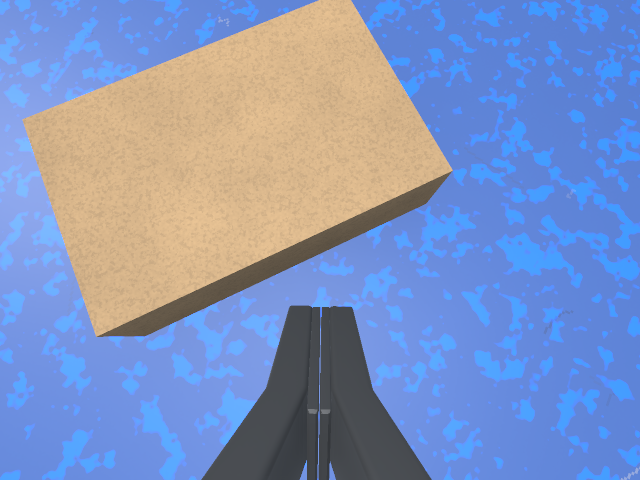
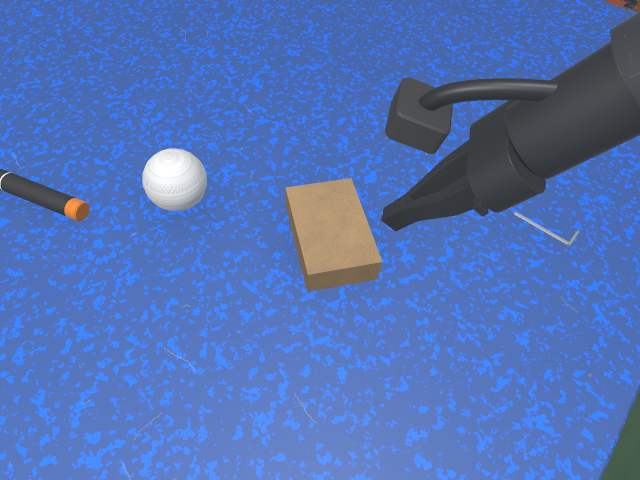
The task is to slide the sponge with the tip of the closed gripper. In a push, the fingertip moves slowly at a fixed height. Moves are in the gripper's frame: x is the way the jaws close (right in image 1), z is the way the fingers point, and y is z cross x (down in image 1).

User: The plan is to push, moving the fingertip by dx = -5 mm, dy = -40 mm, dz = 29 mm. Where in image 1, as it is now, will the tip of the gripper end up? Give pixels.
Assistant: (305, 158)

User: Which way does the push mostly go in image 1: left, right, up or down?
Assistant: up

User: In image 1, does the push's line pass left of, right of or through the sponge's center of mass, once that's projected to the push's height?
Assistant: Right of it

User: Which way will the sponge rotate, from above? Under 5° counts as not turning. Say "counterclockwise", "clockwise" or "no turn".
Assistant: counterclockwise
